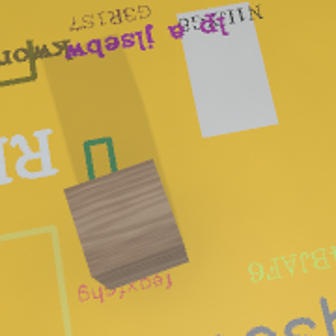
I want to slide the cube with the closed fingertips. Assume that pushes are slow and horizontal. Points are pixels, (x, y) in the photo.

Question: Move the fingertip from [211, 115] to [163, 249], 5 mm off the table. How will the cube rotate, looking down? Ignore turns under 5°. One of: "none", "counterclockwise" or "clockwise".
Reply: clockwise
